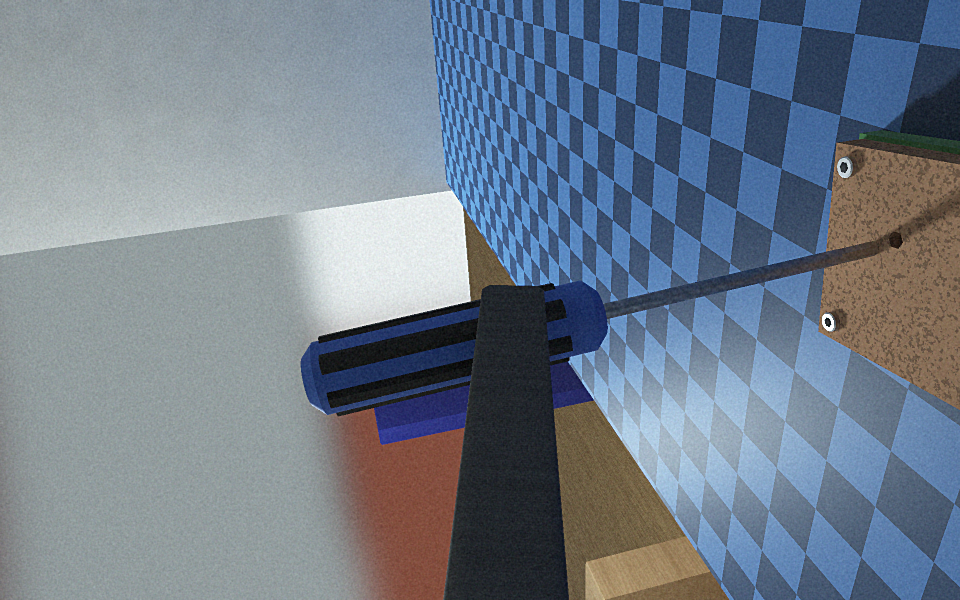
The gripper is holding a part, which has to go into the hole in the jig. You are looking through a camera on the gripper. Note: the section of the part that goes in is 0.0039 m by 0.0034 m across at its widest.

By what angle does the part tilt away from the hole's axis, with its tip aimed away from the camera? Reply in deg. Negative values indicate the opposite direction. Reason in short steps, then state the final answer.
If it were straight, the part would be seen about 49° from end-on
It's seen about 55° from end-on
Its rear end leans 55 - 49 = 6° further from the camera, so its tip points nearer to the camera
Answer: -6
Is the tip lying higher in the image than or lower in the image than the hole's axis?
lower
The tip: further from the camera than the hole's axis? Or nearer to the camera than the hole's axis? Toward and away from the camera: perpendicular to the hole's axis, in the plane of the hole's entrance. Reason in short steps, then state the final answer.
Tip at (874, 248), hole at (895, 240)
Gap along the axis ≈ 0.3 mm
Pushed straight in, it lands at (875, 248)
Its miss has a component of 21.2 px further from the camera
Scale that way ≈ 3.09 px/mm
Offset = 21.2 / 3.09 = 6.9 mm
Answer: further
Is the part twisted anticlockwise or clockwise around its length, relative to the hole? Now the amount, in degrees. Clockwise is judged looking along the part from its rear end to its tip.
22° clockwise
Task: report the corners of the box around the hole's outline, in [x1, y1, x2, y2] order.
[888, 231, 902, 248]
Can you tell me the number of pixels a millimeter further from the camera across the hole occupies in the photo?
3.2
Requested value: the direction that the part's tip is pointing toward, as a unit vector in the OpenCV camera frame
[0.97, -0.22, 0.08]
